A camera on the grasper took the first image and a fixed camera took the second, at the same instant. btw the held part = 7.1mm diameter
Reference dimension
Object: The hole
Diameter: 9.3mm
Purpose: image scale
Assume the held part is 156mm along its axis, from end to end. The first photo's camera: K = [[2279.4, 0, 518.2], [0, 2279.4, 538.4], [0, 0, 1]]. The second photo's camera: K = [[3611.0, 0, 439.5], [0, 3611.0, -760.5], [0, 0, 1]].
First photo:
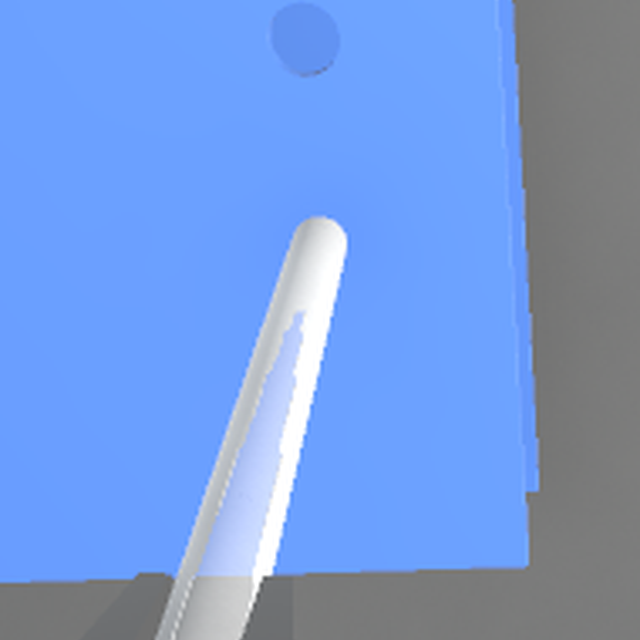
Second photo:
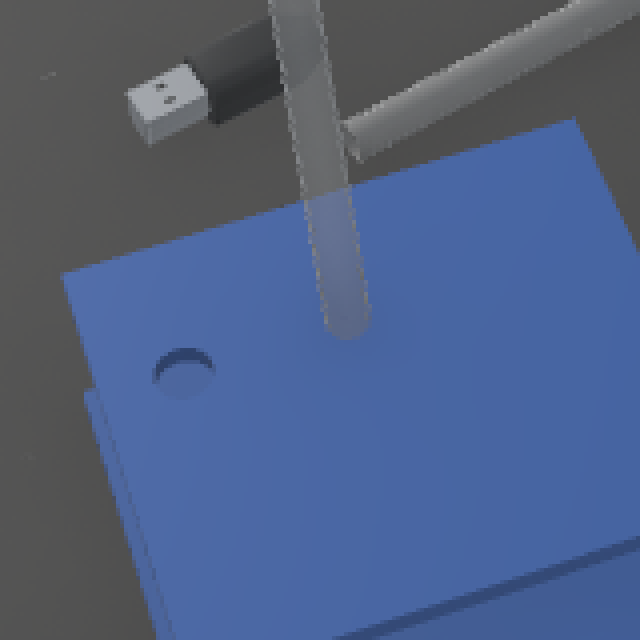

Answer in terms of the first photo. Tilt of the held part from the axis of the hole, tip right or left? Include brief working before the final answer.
Tip at (319, 243)
50 mm back along its center line: (291, 341)
If it were straight, that would be at (258, 354)
The difference has a component of 33.3 px right
At about 9.04 px/mm, that's 33.3 / 9.04 = 3.7 mm
Its rear end leans asin(3.7 / 50) = 4° that way, so its tip points left
So: Left
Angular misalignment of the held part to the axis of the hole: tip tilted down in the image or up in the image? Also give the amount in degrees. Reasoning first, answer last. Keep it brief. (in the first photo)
Tip at (319, 243)
50 mm back along its center line: (291, 341)
If it were straight, that would be at (258, 354)
The difference has a component of 13.0 px up in the image
At about 8.76 px/mm, that's 13.0 / 8.76 = 1.5 mm
Its rear end leans asin(1.5 / 50) = 2° that way, so its tip points down in the image
So: Down, 2°
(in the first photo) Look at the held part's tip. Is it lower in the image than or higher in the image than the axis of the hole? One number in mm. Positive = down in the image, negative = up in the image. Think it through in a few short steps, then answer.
Tip at (319, 243), hole at (303, 39)
Gap along the axis ≈ 0.4 mm
Pushed straight in, it lands at (320, 242)
Its miss has a component of 203.1 px down in the image
Scale that way ≈ 7.75 px/mm
Offset = 203.1 / 7.75 = 26.2 mm
So: 26.2
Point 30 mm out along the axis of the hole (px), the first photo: (266, 81)
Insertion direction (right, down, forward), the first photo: [0.05, -0.36, 0.93]
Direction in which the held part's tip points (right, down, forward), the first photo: [-0.02, -0.34, 0.94]
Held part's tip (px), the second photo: (348, 320)
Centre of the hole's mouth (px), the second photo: (184, 373)
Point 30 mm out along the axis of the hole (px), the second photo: (164, 247)
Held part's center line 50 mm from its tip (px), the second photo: (309, 90)
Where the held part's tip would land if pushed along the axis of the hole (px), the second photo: (348, 322)
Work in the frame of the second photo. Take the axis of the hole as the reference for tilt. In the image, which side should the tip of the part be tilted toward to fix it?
Left
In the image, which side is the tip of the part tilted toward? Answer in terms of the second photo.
Right
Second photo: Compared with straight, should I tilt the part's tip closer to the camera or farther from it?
Farther from the camera.
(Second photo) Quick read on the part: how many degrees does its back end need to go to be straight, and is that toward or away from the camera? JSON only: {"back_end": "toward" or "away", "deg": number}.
{"back_end": "toward", "deg": 4}
